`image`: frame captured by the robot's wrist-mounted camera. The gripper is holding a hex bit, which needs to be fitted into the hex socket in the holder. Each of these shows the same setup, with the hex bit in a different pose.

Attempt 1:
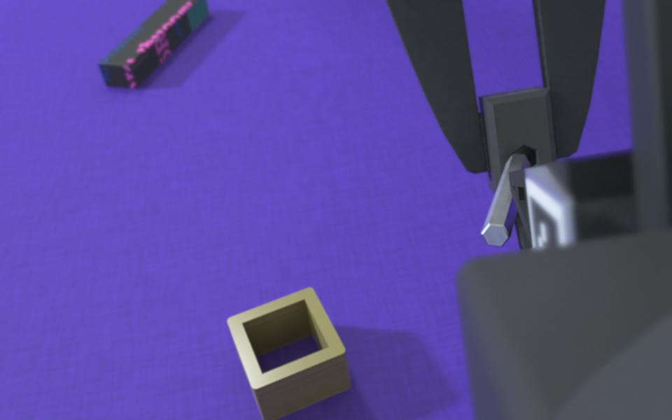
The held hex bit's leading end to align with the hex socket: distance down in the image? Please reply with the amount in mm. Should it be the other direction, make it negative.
-0.3

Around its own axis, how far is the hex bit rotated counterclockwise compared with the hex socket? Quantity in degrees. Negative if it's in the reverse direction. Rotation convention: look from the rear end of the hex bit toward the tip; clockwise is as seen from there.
20

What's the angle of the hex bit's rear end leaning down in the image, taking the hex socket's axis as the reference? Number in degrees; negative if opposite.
13

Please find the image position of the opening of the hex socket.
(525, 159)

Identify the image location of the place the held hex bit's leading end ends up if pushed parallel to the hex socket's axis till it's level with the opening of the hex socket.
(514, 160)

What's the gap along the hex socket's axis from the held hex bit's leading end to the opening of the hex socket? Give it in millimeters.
Unclear when looking along the axis: probably 0 to 19 mm. A side view would settle it.

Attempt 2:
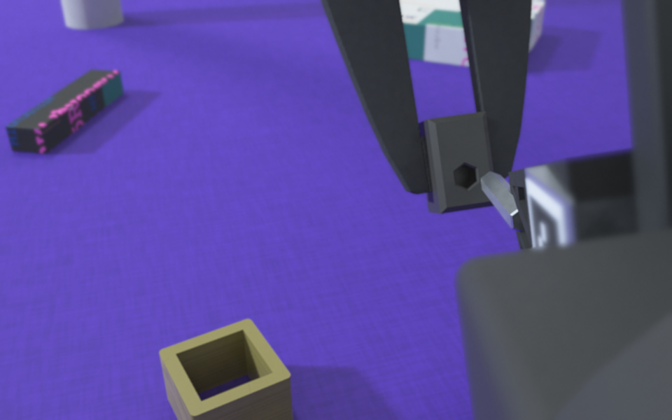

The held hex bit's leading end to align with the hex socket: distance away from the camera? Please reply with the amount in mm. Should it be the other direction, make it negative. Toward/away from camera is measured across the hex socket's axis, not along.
-3.3

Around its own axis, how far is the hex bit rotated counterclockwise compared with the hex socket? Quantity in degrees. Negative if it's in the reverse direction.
2

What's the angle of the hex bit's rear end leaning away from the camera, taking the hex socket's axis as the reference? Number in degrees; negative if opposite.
-10

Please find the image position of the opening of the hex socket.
(466, 176)

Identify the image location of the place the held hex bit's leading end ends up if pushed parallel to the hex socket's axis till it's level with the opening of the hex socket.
(477, 182)

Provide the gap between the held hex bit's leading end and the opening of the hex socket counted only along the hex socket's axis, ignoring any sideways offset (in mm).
11.3 mm

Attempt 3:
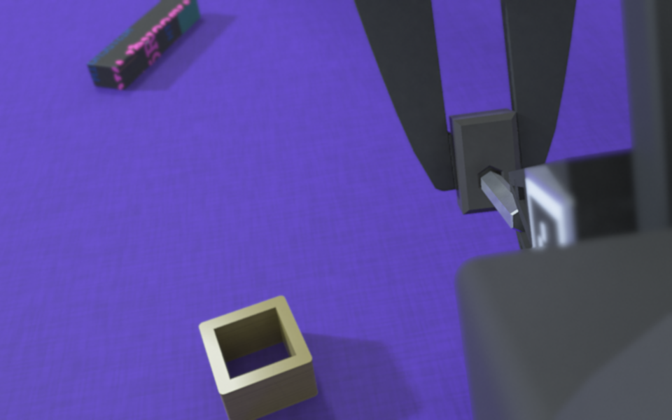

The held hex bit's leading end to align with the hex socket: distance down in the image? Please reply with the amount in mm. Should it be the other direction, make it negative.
0.8

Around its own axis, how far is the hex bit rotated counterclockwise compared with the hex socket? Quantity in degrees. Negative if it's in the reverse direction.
-2

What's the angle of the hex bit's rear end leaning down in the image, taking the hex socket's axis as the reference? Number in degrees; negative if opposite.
0

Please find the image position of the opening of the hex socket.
(490, 179)

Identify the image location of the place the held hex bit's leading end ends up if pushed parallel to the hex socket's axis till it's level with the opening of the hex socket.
(486, 176)

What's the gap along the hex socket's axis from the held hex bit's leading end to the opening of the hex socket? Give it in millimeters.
Unclear when looking along the axis: probably 2 to 22 mm. A side view would settle it.

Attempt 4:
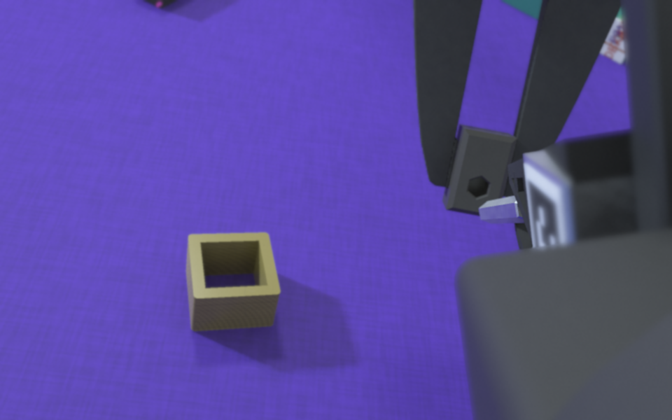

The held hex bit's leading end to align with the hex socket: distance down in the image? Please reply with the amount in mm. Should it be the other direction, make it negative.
0.4

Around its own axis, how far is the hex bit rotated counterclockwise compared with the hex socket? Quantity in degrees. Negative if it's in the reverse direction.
20

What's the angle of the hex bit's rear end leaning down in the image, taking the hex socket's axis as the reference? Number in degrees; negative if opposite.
-14

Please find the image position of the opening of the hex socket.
(478, 187)

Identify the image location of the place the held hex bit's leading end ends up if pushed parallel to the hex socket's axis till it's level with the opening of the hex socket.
(471, 186)

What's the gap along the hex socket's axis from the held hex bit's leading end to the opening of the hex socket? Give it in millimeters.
Unclear when looking along the axis: probably 30 to 53 mm. A side view would settle it.

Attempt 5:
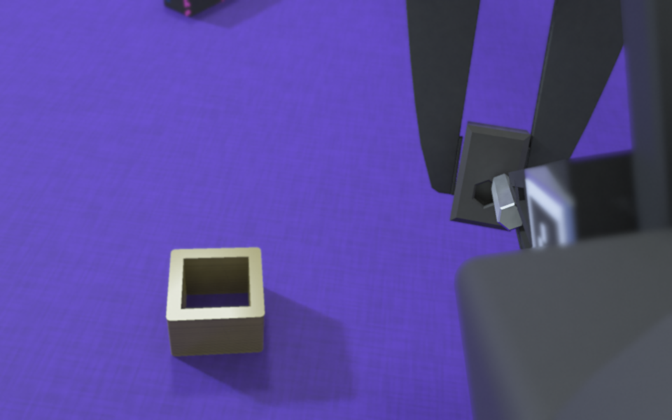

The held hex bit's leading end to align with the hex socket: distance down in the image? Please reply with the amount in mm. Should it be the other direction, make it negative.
3.2

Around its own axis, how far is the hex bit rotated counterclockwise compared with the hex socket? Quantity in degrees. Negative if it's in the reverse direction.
1

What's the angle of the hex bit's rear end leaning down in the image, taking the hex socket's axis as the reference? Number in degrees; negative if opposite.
0

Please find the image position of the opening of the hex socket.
(486, 194)

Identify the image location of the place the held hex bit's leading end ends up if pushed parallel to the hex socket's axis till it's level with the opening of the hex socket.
(502, 183)

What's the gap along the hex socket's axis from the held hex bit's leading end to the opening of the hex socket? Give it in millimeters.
Unclear when looking along the axis: probably 0 to 16 mm. A side view would settle it.

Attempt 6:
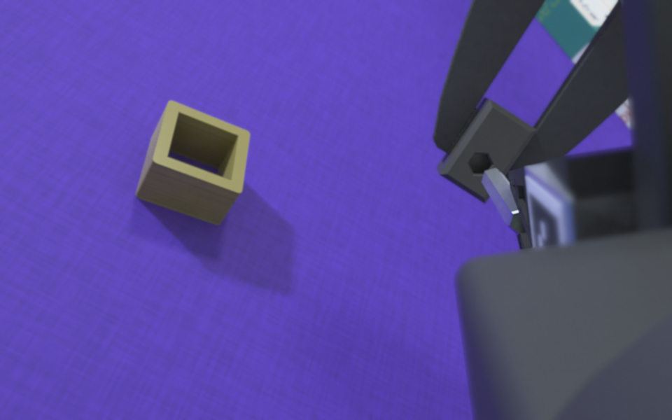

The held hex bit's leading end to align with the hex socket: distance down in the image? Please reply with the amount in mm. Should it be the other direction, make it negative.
0.1

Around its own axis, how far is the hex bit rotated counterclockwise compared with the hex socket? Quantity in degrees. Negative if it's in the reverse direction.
20

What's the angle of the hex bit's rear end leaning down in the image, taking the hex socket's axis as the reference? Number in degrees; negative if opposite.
2

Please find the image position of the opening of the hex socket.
(480, 164)

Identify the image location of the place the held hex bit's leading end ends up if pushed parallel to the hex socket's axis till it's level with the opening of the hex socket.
(480, 164)

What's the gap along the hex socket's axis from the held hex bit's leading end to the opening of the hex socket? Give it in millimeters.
Unclear when looking along the axis: probably 19 to 41 mm. A side view would settle it.

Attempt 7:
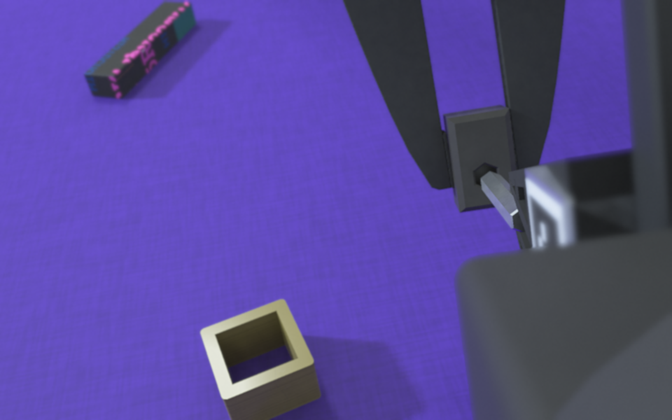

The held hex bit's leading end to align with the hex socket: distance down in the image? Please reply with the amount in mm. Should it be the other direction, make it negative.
0.0

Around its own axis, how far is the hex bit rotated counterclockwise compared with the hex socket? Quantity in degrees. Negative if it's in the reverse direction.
0

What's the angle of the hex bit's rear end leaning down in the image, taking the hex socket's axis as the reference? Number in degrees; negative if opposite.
0

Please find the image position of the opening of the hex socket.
(486, 176)

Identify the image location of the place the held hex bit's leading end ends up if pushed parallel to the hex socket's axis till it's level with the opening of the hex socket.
(486, 176)

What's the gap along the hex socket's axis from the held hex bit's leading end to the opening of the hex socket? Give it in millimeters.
Unclear when looking along the axis: probably 2 to 22 mm. A side view would settle it.

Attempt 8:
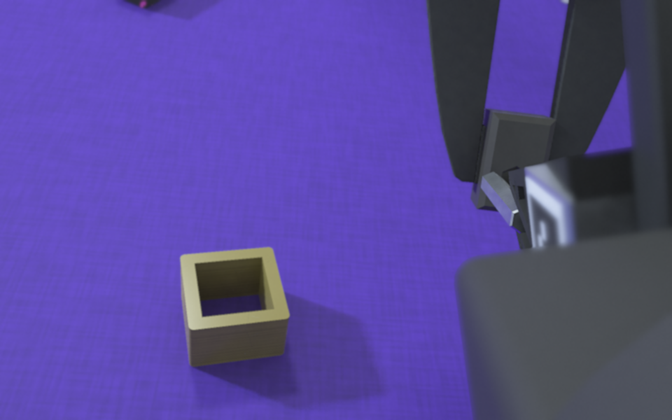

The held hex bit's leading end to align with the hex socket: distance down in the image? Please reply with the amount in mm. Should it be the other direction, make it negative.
0.3

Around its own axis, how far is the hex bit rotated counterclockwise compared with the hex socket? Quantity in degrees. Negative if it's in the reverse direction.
0

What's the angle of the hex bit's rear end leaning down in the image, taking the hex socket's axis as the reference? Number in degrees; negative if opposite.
0

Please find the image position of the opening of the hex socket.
(514, 180)

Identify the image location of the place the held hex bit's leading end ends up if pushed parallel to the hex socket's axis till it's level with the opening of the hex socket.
(488, 179)

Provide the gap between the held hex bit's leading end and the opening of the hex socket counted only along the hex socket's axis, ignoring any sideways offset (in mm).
4.9 mm
